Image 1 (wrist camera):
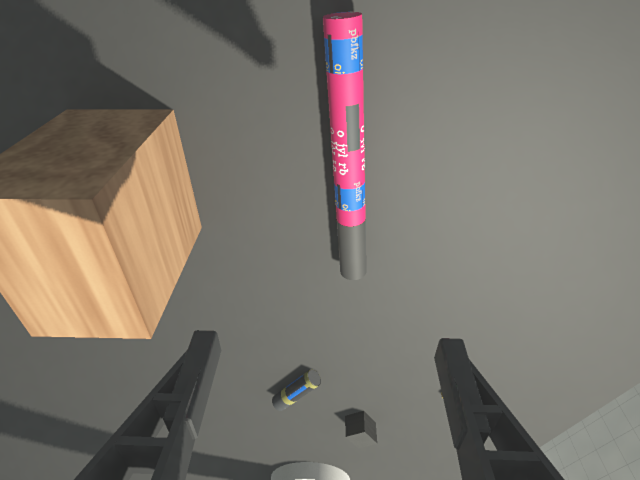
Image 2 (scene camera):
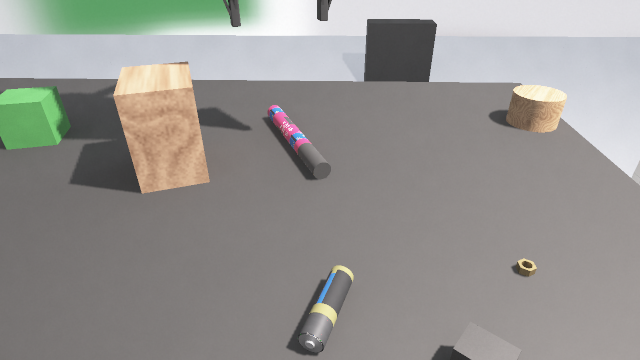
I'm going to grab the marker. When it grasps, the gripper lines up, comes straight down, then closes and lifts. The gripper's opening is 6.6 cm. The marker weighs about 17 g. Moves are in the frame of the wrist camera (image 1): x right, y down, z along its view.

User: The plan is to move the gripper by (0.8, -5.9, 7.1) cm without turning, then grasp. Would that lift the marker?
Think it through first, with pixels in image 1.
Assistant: Open fingertips: (272, 181) and (409, 184)
Their height above the table: 2.3 cm
Way in: clear.
Between the pads: nothing. They close 0.7 cm short of it.
Answer: No.

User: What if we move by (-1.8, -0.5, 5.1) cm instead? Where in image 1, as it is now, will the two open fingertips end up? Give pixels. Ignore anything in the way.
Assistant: (207, 298) and (359, 303)
